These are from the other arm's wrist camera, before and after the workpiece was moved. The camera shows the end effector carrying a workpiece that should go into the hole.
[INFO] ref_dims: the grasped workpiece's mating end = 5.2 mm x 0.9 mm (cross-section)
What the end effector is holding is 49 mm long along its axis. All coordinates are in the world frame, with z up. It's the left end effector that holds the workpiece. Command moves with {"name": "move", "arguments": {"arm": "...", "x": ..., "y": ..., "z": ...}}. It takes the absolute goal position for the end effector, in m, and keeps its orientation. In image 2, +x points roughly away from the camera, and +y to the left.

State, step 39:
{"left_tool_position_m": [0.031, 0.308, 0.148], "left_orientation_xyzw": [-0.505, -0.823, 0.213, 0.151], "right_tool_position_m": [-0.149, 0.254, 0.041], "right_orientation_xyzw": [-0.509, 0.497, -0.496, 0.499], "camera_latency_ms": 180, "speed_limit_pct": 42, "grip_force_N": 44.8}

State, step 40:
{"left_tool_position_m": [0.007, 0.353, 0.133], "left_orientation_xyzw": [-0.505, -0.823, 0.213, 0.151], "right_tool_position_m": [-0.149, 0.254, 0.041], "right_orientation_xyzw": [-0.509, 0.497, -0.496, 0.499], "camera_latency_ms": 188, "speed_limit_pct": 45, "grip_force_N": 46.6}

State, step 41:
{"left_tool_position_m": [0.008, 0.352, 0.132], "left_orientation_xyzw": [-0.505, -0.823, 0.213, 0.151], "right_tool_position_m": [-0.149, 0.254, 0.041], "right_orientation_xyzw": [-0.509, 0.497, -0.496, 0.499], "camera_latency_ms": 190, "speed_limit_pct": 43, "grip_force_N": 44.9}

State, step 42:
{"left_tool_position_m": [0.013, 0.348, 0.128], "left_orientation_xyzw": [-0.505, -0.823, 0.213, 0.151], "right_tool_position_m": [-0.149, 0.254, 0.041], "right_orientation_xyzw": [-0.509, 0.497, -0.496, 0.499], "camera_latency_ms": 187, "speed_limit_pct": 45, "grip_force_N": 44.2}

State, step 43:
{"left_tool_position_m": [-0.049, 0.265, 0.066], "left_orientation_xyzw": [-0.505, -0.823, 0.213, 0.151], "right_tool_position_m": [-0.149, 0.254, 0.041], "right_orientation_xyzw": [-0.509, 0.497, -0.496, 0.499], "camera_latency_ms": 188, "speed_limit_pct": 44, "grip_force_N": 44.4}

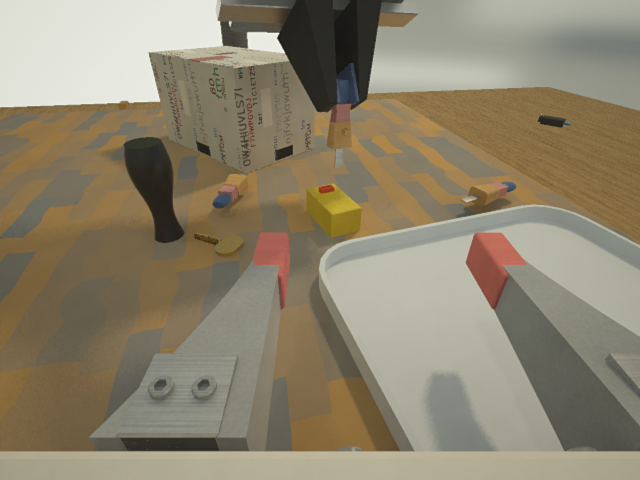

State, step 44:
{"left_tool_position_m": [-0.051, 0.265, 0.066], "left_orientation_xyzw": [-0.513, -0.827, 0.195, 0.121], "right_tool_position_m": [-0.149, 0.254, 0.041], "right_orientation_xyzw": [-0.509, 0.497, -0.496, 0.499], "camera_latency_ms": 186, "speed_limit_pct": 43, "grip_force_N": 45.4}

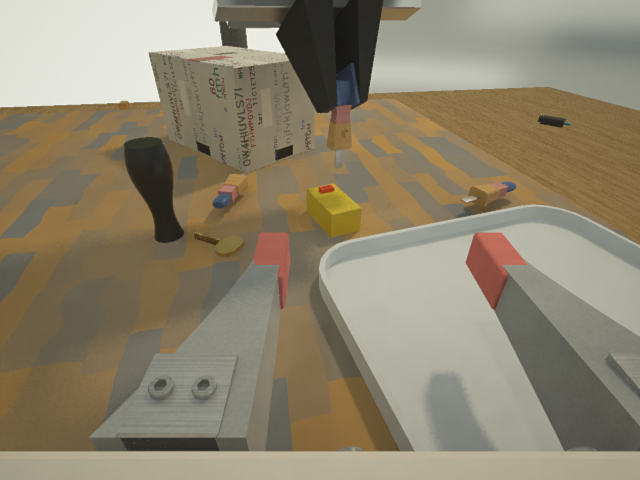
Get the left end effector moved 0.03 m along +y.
{"name": "move", "arguments": {"arm": "left", "x": -0.051, "y": 0.295, "z": 0.066}}
